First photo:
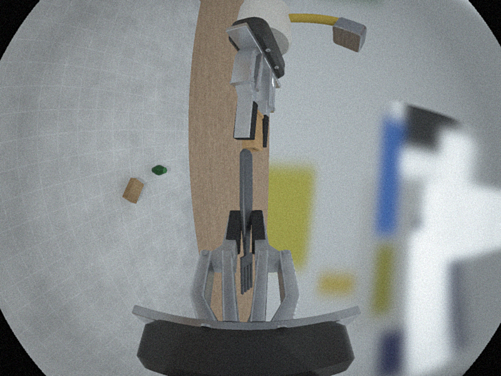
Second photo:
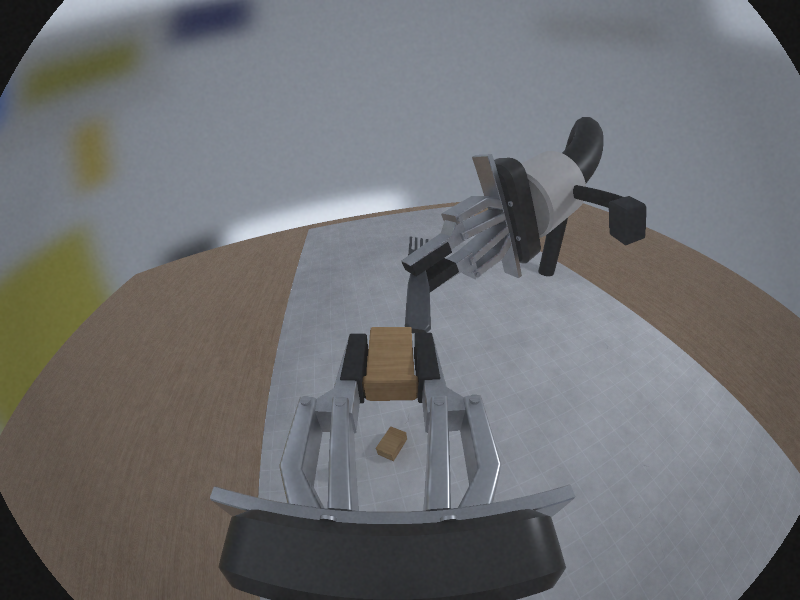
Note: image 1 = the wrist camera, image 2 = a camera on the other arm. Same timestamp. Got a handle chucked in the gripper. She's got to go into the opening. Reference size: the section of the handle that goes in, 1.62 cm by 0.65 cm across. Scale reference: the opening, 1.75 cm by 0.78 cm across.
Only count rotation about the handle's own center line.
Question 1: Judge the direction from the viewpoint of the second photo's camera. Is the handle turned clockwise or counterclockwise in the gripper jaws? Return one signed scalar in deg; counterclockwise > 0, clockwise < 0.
-30

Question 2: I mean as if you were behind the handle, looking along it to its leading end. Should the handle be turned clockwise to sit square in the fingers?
Yes

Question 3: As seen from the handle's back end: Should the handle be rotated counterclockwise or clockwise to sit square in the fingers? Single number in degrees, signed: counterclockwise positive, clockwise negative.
-30

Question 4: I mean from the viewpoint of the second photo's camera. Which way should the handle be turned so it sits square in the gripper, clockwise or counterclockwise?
Counterclockwise
